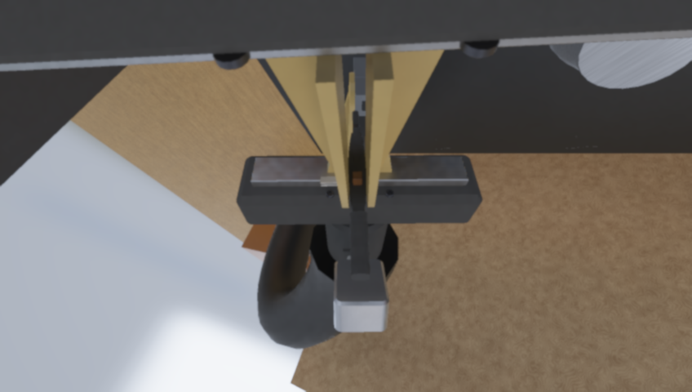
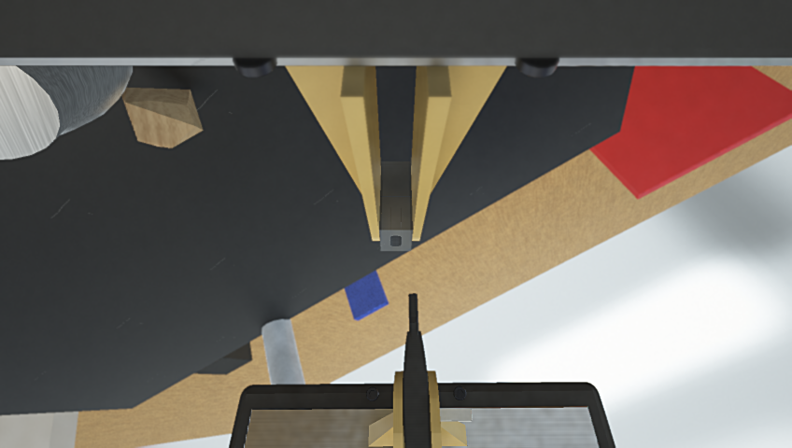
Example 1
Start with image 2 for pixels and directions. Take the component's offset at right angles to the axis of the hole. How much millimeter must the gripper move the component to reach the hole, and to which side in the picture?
4.4 mm to the left

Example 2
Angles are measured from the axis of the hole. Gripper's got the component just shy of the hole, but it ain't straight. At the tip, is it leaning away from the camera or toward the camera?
Away

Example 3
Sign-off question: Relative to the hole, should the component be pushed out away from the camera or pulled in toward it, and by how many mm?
In toward the camera, 7.8 mm

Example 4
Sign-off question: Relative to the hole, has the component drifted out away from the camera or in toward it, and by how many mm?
Out away from the camera, 7.8 mm
